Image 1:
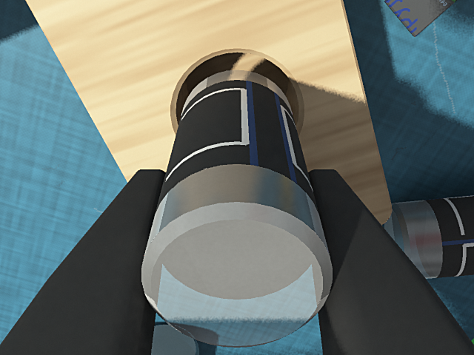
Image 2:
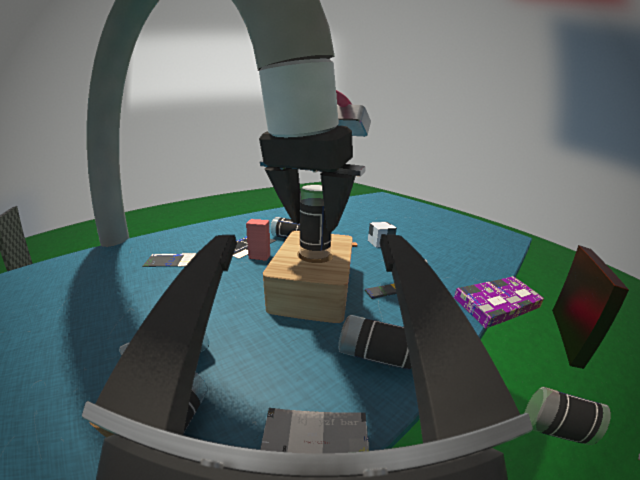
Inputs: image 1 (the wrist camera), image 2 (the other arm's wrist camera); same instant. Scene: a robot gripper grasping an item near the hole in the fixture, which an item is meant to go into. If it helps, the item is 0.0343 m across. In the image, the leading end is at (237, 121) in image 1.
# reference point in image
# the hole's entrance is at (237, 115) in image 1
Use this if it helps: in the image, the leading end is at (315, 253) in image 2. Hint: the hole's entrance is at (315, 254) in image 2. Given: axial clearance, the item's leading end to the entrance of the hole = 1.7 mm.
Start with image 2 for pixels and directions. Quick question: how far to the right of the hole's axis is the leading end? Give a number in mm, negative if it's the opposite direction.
-0.7
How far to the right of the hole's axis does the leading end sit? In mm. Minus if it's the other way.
-0.7
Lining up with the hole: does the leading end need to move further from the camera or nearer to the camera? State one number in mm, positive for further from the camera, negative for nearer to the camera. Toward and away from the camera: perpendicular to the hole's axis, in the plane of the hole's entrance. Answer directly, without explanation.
1.1
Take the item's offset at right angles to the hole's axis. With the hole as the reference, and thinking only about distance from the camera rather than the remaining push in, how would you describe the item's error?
Closer to the camera than the target
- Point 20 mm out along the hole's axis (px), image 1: (237, 143)
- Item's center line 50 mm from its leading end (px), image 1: (236, 213)
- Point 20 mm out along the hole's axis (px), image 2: (316, 237)
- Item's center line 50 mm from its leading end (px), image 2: (316, 210)
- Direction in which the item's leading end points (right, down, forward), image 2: [-0.04, 0.92, 0.38]
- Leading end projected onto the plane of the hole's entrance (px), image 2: (315, 254)
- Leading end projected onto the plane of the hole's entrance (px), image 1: (237, 119)
